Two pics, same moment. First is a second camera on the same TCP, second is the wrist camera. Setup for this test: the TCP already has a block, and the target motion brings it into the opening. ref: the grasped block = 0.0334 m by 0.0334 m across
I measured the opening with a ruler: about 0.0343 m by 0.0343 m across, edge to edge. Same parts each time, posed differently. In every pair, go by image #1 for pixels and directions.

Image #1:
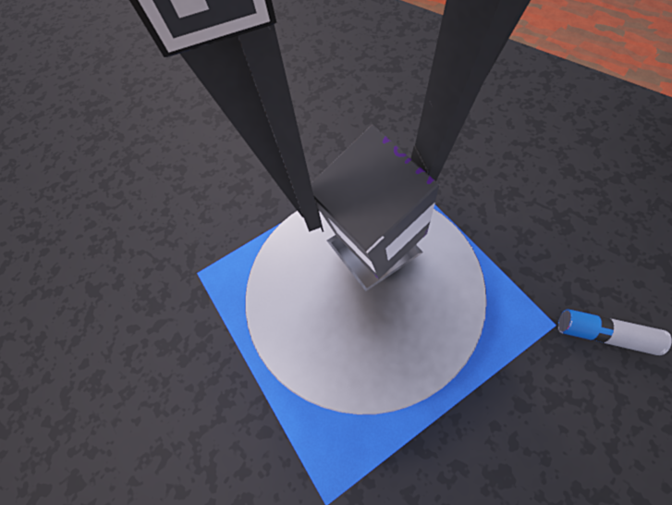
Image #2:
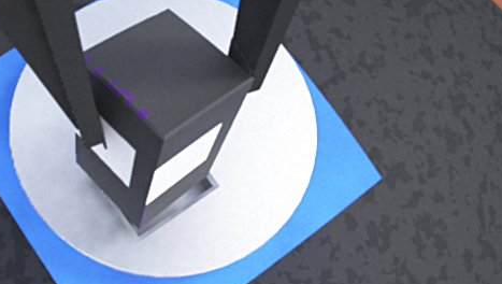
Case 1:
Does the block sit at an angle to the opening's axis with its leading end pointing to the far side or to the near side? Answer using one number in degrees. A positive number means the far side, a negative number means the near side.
15

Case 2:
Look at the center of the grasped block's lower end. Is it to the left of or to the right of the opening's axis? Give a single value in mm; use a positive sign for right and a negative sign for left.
3

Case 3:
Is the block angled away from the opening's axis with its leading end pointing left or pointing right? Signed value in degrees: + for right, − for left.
5

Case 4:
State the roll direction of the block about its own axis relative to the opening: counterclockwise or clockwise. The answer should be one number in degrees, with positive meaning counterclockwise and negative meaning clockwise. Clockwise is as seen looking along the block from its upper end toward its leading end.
6

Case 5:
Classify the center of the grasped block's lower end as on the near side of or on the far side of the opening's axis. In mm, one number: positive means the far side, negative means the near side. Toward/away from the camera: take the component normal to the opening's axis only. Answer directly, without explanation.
1
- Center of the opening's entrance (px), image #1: (373, 246)
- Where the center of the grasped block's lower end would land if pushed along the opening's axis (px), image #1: (380, 244)

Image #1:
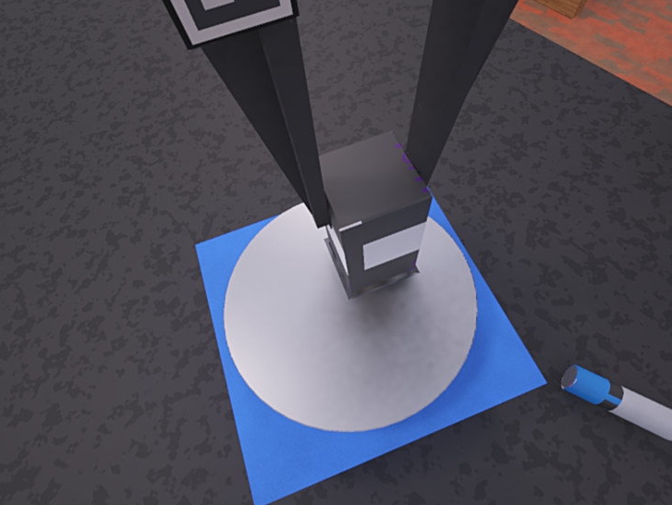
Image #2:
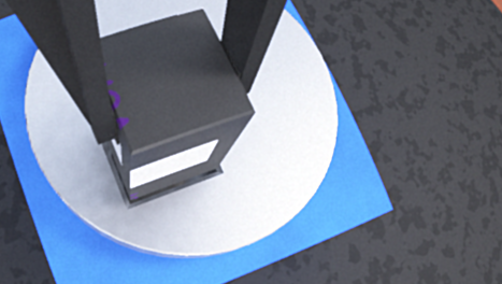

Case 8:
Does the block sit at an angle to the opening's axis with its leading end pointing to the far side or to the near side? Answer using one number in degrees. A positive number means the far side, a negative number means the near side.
0

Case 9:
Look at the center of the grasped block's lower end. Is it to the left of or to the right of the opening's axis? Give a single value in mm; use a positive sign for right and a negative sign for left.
0

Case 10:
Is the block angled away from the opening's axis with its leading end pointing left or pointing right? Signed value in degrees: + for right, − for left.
0

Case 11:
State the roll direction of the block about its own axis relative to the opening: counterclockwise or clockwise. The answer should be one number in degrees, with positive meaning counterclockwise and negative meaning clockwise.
0

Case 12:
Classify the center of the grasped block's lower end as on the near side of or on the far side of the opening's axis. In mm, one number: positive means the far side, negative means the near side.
0
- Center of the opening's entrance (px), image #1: (370, 255)
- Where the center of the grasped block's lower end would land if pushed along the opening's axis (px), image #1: (370, 255)

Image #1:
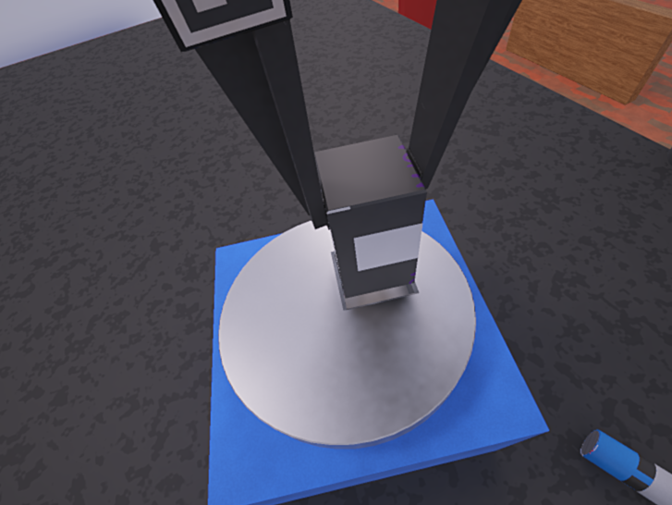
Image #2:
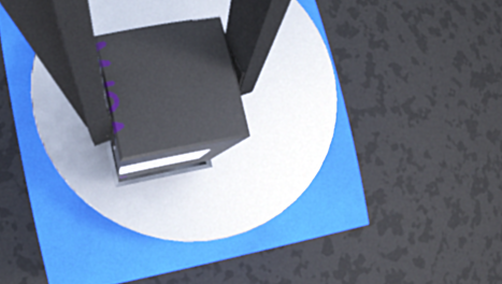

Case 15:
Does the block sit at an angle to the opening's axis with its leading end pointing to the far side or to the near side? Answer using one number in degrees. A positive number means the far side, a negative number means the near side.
0

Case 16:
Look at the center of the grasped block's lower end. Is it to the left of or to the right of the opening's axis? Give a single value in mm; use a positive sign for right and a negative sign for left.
0

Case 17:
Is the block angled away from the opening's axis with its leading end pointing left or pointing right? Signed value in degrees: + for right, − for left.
-1

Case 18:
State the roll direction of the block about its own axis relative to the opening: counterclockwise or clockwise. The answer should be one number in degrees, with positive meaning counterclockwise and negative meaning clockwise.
0

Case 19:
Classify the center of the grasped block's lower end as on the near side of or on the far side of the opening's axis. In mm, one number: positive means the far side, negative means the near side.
0
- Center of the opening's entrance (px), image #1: (372, 271)
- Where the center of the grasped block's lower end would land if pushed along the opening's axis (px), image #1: (372, 271)

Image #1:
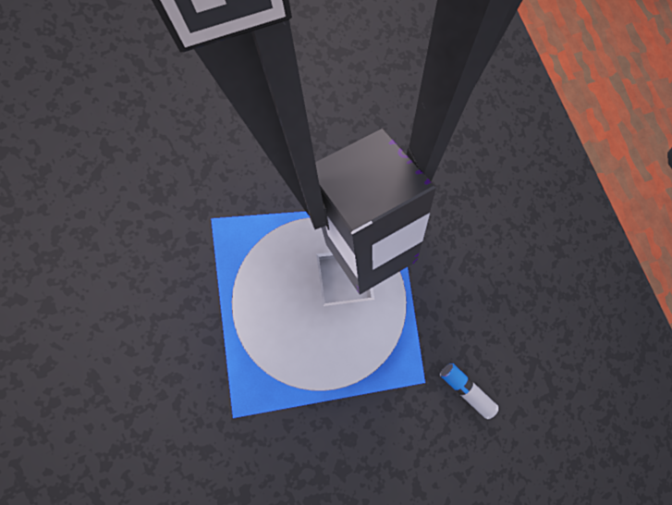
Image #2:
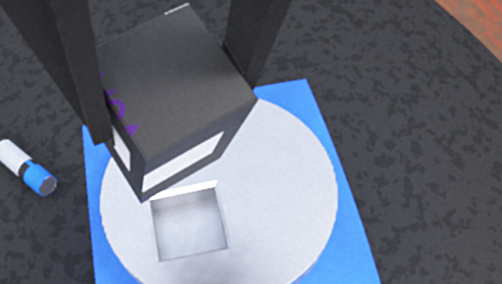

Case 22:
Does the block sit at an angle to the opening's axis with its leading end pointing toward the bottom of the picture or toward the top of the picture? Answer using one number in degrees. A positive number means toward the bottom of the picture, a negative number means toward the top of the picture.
16

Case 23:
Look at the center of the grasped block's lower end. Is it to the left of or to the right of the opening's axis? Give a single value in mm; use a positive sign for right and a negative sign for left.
2

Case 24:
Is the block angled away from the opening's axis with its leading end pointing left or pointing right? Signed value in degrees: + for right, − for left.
13

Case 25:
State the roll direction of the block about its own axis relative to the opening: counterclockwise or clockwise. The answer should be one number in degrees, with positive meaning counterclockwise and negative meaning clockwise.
22

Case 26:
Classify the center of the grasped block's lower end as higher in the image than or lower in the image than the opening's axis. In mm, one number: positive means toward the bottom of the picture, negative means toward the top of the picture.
-1
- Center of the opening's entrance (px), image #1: (345, 276)
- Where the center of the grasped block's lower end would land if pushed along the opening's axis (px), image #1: (349, 275)

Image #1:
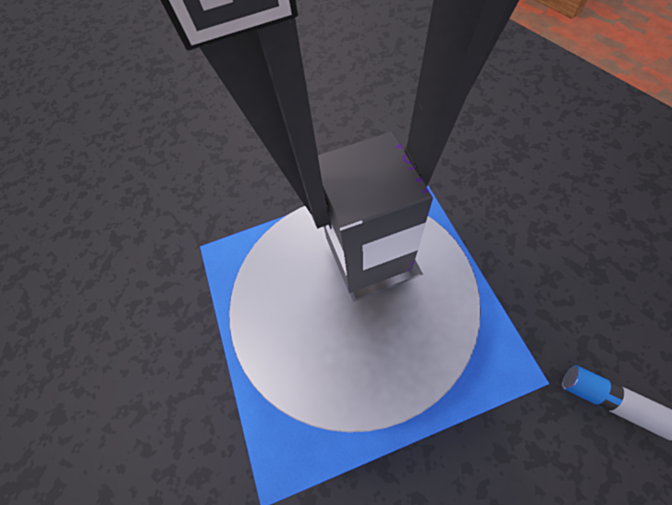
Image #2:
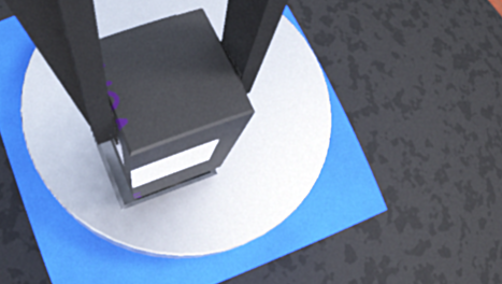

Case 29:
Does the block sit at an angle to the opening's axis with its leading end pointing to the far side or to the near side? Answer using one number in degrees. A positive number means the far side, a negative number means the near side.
-1

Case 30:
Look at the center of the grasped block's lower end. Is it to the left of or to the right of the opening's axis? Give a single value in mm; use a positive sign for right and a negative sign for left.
-3

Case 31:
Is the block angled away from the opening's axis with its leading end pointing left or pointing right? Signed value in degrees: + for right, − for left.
-1

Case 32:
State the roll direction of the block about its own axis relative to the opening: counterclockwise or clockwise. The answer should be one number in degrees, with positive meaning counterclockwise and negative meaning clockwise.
0

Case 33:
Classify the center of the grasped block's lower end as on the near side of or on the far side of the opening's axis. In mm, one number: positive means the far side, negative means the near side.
0
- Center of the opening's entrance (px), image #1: (374, 257)
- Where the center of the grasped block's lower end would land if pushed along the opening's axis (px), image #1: (368, 257)
